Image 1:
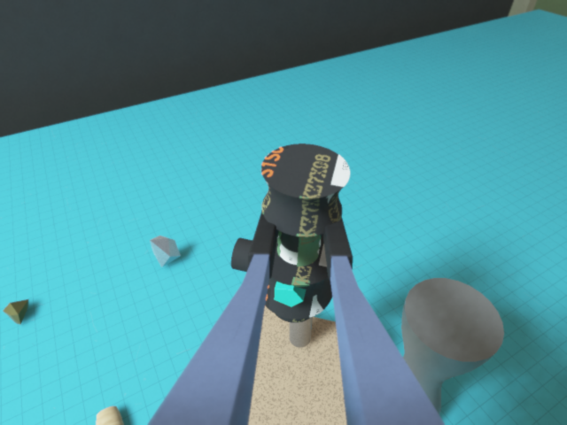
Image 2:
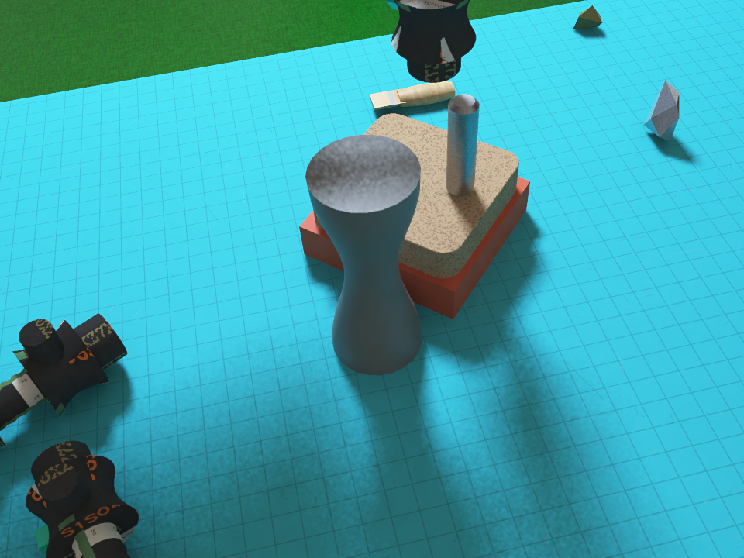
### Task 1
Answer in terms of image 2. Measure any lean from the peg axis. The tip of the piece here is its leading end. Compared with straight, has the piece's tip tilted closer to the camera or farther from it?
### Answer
Farther from the camera.
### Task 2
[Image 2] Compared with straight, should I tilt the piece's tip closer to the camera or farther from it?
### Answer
Closer to the camera.
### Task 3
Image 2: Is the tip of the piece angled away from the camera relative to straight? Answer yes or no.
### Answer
yes
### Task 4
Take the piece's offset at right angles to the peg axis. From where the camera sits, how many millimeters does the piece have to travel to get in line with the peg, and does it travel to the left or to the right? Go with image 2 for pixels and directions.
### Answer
13.0 mm, to the right
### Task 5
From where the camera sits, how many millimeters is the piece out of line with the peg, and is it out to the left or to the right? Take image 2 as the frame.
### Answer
13.0 mm, to the left
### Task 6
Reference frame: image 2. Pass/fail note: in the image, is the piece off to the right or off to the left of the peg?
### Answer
Off to the left
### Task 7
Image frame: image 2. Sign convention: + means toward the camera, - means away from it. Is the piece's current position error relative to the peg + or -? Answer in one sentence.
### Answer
The error is -.
